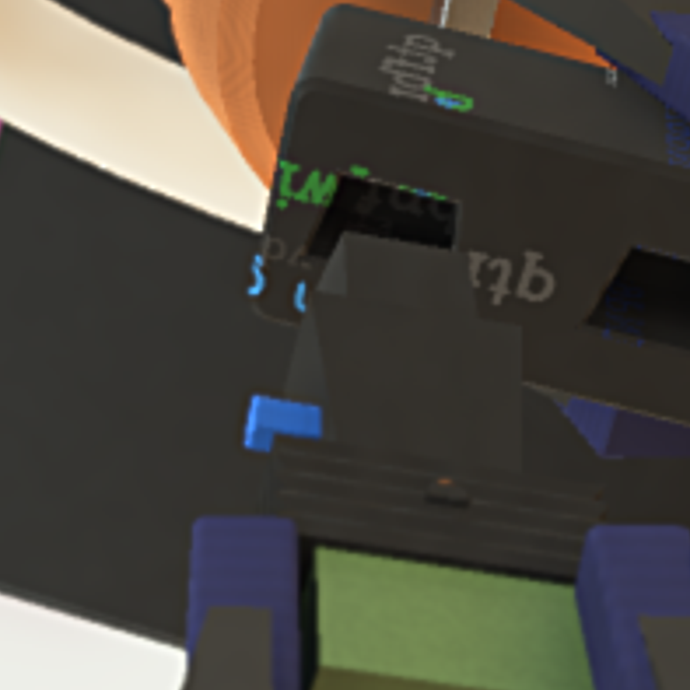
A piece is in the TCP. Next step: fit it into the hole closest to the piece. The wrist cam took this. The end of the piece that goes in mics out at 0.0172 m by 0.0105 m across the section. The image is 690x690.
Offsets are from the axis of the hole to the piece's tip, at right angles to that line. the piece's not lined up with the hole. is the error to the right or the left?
to the right
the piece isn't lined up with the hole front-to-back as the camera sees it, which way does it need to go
back, away from the camera
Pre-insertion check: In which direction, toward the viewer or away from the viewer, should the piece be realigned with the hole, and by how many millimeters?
Away from the viewer, 4 mm
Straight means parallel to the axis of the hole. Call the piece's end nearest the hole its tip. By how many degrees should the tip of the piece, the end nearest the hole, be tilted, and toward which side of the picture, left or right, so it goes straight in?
9.8° to the right
